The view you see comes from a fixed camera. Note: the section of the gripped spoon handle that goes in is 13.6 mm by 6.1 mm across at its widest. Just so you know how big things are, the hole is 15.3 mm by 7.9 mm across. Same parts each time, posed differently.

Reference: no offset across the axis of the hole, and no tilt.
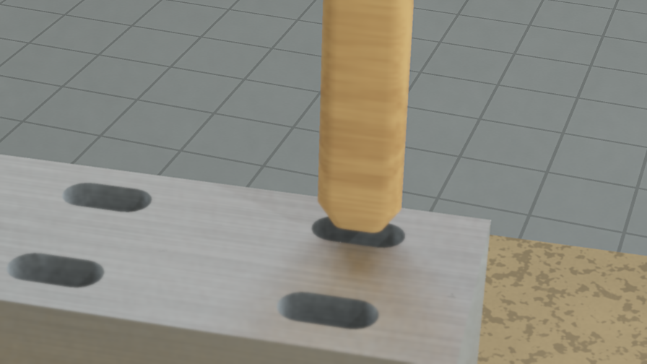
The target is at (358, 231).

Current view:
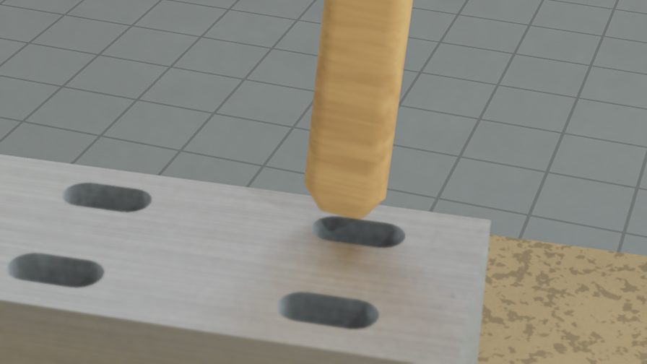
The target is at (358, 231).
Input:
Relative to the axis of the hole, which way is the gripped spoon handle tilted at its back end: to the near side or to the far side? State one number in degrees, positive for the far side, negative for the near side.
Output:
+3
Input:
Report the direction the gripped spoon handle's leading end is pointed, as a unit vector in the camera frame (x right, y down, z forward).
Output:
[-0.10, 0.89, 0.45]

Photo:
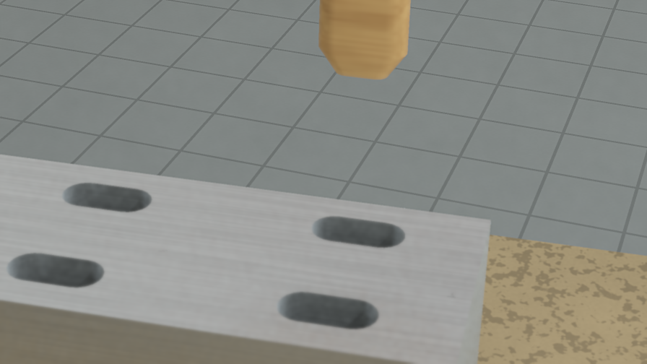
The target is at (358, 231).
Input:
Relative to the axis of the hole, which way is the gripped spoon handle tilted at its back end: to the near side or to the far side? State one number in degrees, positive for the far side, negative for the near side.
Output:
0
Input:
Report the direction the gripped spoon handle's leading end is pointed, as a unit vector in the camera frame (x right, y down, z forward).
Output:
[-0.02, 0.87, 0.50]

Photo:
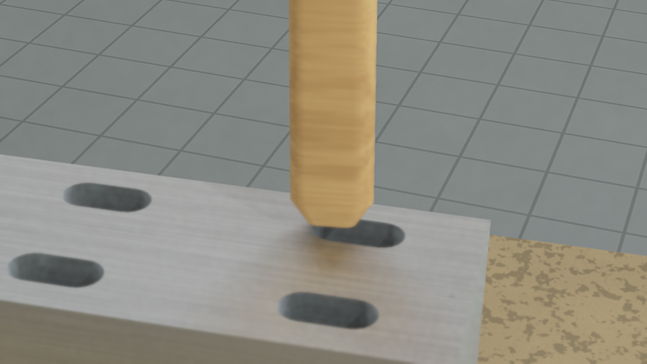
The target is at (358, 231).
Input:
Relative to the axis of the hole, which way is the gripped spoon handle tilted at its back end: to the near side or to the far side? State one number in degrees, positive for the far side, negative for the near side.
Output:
+6
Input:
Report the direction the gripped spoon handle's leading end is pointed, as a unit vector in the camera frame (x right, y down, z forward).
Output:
[0.00, 0.92, 0.39]

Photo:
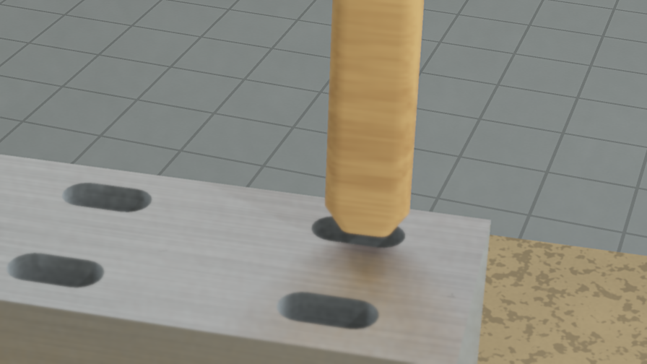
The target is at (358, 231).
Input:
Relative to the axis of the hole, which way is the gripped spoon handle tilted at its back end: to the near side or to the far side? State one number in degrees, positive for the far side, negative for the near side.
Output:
+2
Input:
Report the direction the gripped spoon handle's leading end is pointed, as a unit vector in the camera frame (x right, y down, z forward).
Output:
[-0.03, 0.89, 0.46]

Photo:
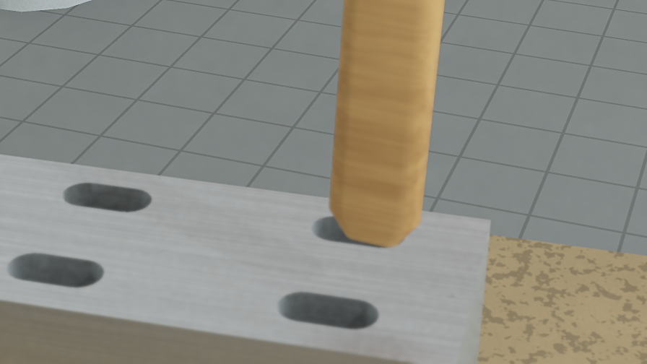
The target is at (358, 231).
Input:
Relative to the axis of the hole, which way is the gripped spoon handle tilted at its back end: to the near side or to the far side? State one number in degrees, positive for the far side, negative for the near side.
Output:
0
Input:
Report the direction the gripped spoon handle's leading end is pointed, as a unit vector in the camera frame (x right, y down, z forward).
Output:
[-0.06, 0.86, 0.50]

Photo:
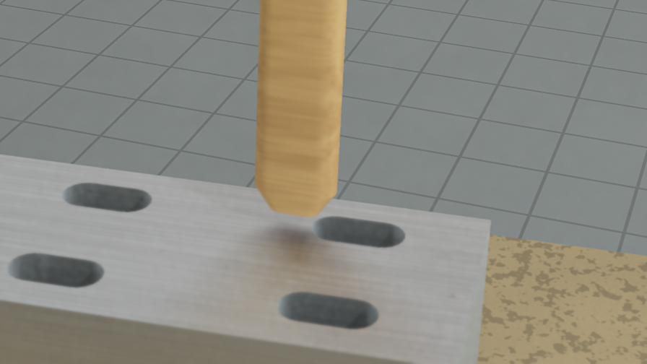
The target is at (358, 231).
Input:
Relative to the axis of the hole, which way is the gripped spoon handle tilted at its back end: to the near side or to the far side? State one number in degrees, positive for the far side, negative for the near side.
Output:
+6
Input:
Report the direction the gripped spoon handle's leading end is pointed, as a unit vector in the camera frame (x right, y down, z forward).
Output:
[-0.04, 0.91, 0.41]

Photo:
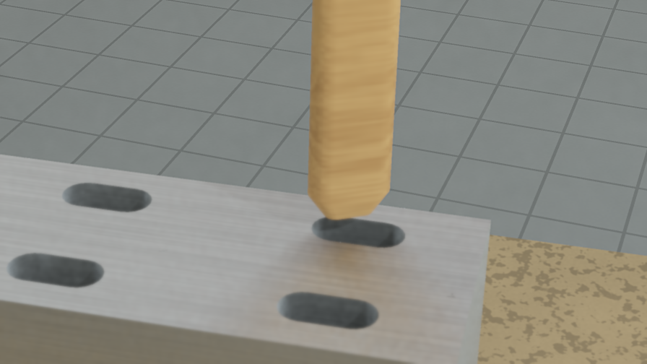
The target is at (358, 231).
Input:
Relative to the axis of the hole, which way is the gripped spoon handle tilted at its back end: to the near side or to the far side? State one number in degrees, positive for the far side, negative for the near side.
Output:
0
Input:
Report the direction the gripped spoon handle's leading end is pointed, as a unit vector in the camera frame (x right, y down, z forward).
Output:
[-0.03, 0.87, 0.49]
